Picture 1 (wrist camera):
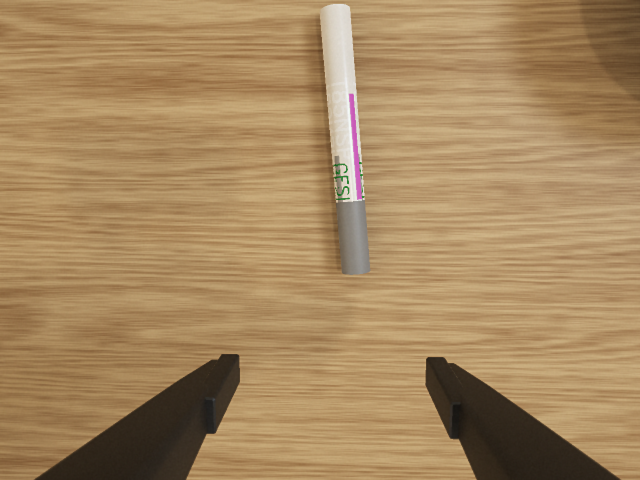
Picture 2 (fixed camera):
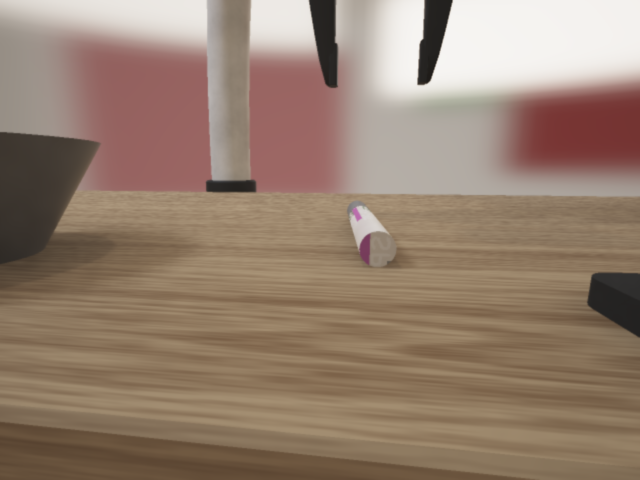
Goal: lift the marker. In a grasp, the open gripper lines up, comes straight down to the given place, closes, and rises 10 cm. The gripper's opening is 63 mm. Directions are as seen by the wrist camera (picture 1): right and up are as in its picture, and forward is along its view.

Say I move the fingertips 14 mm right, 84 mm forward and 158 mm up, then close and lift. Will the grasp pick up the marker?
Yes.

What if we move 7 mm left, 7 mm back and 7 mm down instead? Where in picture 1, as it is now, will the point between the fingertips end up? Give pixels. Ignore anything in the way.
(312, 398)

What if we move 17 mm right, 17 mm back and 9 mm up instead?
(391, 356)

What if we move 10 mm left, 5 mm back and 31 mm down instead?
(301, 468)

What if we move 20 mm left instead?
(272, 369)
